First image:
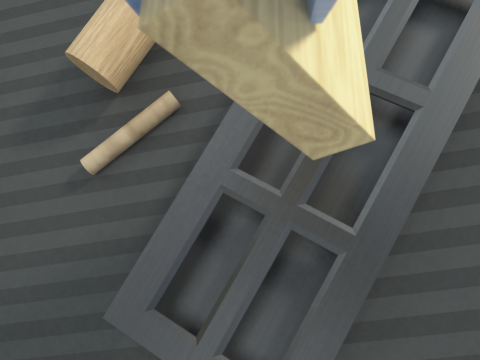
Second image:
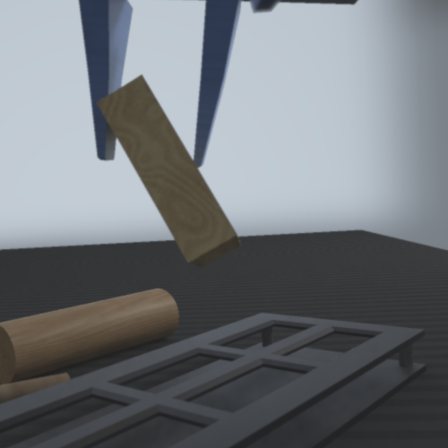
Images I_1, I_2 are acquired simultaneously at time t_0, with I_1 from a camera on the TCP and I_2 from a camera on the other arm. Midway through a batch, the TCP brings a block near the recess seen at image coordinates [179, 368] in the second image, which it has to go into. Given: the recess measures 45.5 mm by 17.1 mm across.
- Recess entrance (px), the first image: (289, 122)
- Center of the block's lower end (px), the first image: (336, 76)
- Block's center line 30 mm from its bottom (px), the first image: (270, 4)
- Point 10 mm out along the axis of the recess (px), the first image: (287, 111)
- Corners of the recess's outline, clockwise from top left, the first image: (299, 61), (342, 79), (279, 189), (236, 167)
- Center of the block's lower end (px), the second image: (217, 253)
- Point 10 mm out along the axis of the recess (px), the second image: (177, 338)
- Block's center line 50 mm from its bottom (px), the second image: (142, 125)
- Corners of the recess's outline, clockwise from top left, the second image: (114, 381), (198, 349), (238, 355), (154, 391)
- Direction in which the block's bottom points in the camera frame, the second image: [0.47, 0.86, -0.20]
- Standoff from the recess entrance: 39.0 mm
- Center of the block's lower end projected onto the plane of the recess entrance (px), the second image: (224, 372)
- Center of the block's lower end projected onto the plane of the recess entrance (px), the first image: (334, 131)
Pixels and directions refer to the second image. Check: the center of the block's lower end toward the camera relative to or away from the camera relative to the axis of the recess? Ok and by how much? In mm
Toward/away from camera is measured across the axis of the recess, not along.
Toward, 6.2 mm
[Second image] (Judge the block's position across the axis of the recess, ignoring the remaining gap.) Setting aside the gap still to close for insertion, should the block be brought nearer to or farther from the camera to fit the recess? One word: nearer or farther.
farther
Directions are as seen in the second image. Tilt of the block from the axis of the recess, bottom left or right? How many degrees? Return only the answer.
Right, 26 degrees
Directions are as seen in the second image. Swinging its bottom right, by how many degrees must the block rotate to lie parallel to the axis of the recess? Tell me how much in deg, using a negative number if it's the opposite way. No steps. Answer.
-26
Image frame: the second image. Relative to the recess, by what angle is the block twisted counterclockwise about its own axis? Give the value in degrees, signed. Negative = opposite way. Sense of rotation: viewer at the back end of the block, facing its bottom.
34
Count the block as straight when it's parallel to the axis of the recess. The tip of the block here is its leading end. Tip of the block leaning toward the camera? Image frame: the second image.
Yes
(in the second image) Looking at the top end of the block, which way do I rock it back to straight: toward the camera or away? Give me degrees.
Toward the camera, 12°
